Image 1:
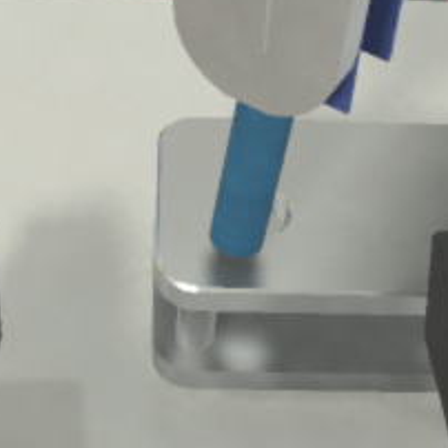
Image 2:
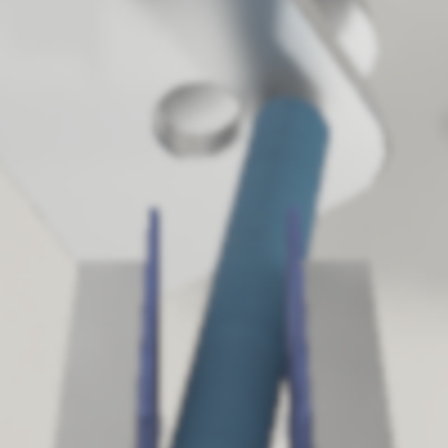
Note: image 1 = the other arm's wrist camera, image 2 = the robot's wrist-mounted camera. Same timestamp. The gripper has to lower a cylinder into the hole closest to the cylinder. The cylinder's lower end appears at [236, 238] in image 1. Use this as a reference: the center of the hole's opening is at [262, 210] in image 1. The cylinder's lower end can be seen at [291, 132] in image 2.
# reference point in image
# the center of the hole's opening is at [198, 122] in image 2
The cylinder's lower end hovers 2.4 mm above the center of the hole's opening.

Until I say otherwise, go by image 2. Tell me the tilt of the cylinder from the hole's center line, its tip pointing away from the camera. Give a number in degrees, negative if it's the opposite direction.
+1
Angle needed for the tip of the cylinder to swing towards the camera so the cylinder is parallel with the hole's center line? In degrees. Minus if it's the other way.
+1
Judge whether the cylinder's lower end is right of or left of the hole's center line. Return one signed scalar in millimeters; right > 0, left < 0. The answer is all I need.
+7.6
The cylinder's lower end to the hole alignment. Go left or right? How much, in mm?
left, 7.6 mm
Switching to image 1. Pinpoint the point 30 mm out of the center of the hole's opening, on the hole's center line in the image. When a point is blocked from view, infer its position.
[286, 27]
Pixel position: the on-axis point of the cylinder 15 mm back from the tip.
[257, 142]
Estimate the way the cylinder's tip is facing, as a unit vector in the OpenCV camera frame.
[-0.15, 0.70, 0.70]
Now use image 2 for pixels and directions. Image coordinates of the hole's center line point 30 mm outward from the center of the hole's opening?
[193, 355]
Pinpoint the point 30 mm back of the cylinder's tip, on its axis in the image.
[239, 362]
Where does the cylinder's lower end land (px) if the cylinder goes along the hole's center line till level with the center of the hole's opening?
[290, 116]
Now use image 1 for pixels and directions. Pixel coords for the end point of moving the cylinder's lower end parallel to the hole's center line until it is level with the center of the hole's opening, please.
[234, 250]
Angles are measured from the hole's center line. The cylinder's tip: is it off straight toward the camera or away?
Toward, by 7°.
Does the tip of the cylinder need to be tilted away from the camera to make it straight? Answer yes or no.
yes
